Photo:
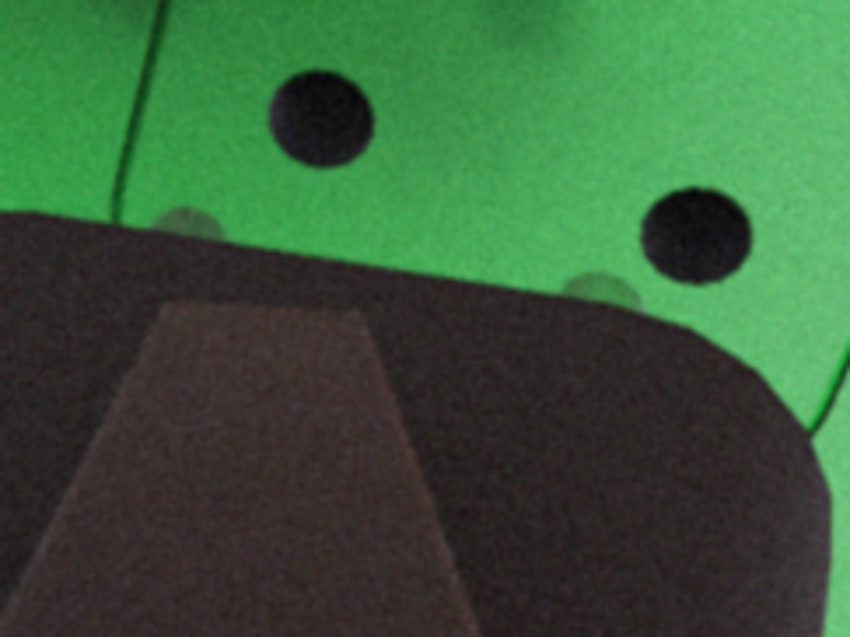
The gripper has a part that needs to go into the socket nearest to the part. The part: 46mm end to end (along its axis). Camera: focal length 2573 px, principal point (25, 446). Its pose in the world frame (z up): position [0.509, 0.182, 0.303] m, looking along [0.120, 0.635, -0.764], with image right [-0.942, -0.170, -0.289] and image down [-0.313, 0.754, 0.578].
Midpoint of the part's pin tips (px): (391, 276)
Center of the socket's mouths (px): (506, 177)
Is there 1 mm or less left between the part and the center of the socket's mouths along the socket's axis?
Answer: No
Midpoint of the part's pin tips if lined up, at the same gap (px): (478, 277)
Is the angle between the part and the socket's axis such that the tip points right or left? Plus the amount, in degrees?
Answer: Right, 2.5°
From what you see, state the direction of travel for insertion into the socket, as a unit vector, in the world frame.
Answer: [0.00, 0.09, -1.00]
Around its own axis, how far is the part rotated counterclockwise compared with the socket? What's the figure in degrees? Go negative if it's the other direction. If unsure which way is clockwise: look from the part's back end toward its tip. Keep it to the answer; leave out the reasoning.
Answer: +11.0
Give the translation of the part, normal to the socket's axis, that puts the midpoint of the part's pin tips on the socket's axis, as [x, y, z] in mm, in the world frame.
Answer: [-3.8, -1.3, -0.1]
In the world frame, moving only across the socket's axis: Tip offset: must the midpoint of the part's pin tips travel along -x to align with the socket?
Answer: Yes
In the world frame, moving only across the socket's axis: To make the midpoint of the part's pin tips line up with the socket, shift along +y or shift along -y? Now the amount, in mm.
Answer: -y, 1.3 mm
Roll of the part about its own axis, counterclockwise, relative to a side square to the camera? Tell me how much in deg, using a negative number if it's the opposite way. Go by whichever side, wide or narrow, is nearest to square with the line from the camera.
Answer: +16.1
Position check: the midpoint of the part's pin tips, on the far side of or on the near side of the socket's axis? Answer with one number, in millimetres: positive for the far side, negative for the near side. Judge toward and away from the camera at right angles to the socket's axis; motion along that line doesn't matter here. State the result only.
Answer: +1.2
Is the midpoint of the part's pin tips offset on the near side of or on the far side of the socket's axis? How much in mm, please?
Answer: Far side, 1.2 mm
